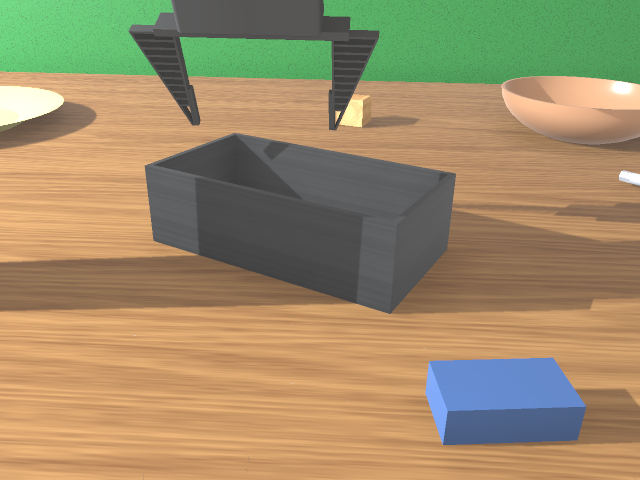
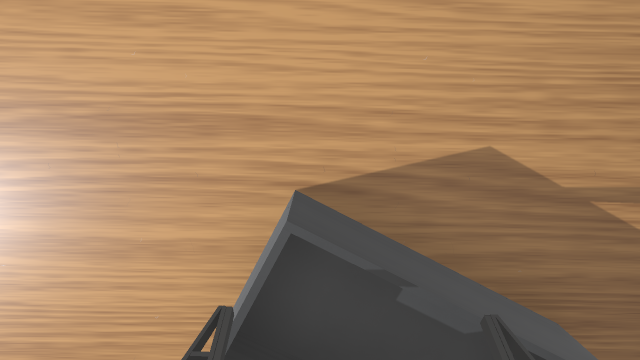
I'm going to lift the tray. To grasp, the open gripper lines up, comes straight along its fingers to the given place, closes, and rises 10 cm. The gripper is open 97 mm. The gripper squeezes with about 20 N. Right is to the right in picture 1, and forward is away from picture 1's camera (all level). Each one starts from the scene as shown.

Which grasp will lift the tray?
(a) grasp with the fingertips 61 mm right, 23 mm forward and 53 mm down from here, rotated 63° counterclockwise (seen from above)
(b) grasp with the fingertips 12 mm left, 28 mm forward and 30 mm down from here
(a)

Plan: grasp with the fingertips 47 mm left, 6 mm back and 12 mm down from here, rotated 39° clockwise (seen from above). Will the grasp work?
No.

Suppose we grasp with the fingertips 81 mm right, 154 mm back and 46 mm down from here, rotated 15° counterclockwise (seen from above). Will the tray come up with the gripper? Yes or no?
No

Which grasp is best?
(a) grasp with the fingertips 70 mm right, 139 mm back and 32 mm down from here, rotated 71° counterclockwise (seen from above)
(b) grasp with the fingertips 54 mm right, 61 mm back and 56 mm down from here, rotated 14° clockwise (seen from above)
(a)

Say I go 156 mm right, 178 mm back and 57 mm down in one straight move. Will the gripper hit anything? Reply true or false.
true

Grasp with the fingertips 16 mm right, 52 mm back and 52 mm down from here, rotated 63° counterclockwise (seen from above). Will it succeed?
No.

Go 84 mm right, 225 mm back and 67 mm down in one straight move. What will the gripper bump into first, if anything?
The tray

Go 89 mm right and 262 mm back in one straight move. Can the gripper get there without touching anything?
Yes

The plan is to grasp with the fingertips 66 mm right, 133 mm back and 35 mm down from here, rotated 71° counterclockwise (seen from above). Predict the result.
It's held firmly, and lifts cleanly.

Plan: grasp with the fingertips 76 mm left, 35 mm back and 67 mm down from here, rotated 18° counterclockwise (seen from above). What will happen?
It swings in the fingers, since they grip too far from its center of mass.

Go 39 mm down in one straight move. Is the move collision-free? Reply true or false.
false
